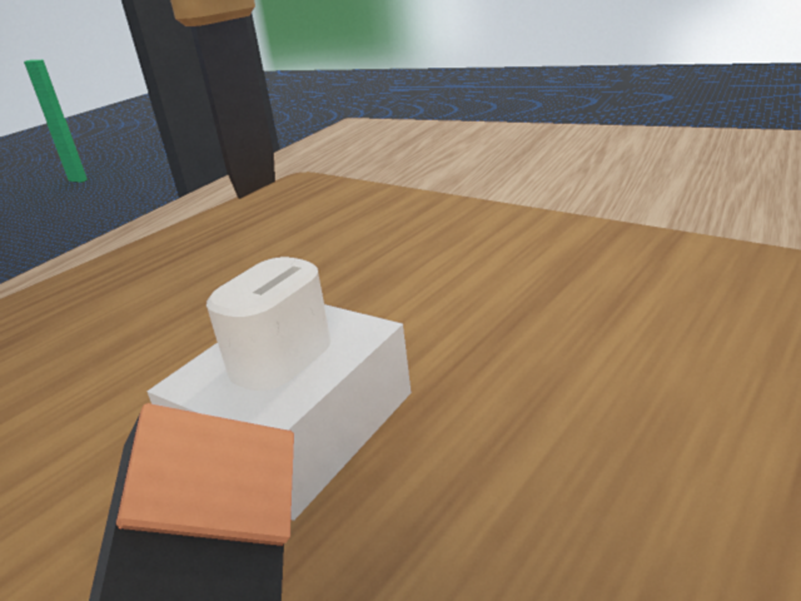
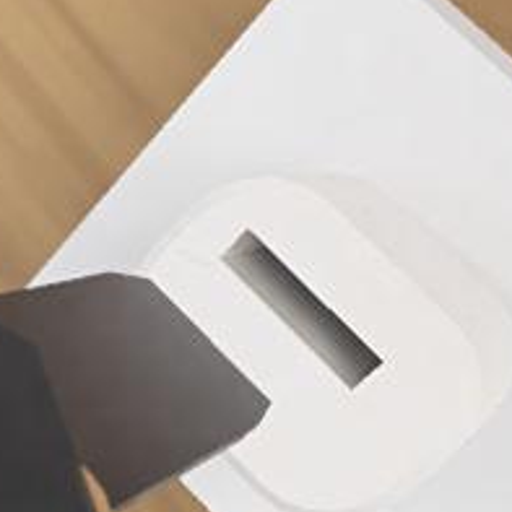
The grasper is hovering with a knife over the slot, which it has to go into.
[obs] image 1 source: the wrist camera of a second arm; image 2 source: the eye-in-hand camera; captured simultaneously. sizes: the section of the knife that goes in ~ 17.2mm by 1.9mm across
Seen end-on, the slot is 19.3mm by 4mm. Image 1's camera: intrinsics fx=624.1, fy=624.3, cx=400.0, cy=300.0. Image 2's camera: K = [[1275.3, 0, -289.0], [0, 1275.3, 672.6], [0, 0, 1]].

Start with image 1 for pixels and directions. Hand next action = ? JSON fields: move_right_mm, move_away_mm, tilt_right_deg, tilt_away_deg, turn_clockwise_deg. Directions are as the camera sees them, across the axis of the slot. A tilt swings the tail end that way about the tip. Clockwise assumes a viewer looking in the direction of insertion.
{"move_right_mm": 0.0, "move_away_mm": 0.0, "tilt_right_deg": 0, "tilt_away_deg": 0, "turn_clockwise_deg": 0}
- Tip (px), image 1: (257, 189)
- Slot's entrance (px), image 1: (277, 280)
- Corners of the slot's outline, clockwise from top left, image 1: (251, 292), (293, 265), (302, 267), (261, 295)
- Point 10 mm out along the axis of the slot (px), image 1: (271, 251)
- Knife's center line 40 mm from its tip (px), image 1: (223, 43)
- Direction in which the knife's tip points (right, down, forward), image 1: [0.10, 0.87, 0.49]
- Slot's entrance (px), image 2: (299, 308)
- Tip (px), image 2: (206, 343)
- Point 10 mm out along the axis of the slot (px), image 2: (272, 318)
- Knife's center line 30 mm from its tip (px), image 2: (64, 396)
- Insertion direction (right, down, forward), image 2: [0.60, -0.31, 0.74]
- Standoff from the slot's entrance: 29.8 mm
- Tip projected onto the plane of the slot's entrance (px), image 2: (299, 308)
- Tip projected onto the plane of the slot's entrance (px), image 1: (277, 280)
